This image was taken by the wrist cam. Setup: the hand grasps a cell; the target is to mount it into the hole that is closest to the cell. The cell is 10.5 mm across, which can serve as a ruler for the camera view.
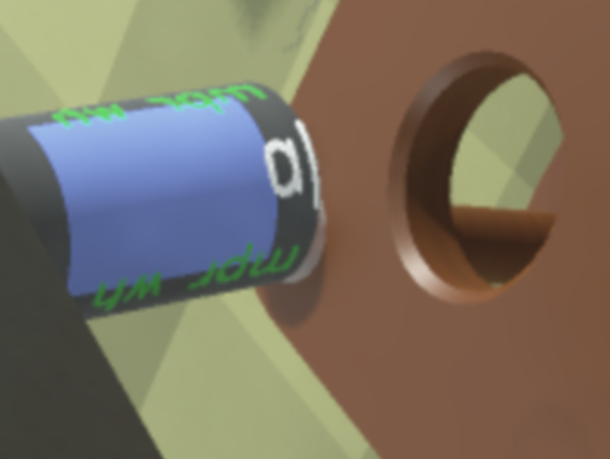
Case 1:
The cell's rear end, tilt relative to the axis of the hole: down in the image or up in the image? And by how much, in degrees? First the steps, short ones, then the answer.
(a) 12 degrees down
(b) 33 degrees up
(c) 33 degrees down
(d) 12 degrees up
Tip at (261, 182)
10 mm back along its center line: (97, 211)
If it were straight, that would be at (96, 168)
The difference has a component of 42.1 px down in the image
At about 20.26 px/mm, that's 42.1 / 20.26 = 2.1 mm
Its rear end leans asin(2.1 / 10) = 12° that way, so its tip points up in the image
Answer: a
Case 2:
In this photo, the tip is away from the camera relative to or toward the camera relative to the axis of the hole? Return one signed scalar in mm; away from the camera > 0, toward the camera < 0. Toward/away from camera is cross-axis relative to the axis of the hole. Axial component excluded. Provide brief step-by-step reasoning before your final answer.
Tip at (261, 182), hole at (471, 178)
Gap along the axis ≈ 13.6 mm
Pushed straight in, it lands at (465, 199)
Its miss has a component of 2.6 px away from the camera
Scale that way ≈ 12.75 px/mm
Offset = 2.6 / 12.75 = 0.2 mm
Answer: +0.2
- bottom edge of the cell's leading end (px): (267, 278)
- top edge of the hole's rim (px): (485, 64)
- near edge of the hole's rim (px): (553, 184)
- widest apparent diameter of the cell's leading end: 195 px
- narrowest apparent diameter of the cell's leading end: 116 px
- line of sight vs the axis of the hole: 48 degrees
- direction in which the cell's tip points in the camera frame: [0.90, -0.18, 0.40]
